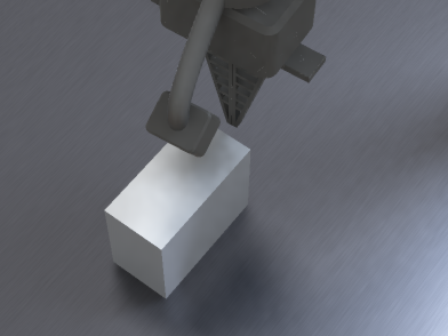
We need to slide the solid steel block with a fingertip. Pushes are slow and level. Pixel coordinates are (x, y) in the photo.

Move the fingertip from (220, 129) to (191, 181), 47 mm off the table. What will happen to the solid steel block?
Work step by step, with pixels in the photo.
In the photo, it goes mostly down.
The center of mass is at (180, 207). Projected to the push's height, it's at (179, 201).
The push's line passes through the center of mass.
Pushing down, through the center of mass, slides it with almost no turn.
Answer: It slides along with almost no turn.
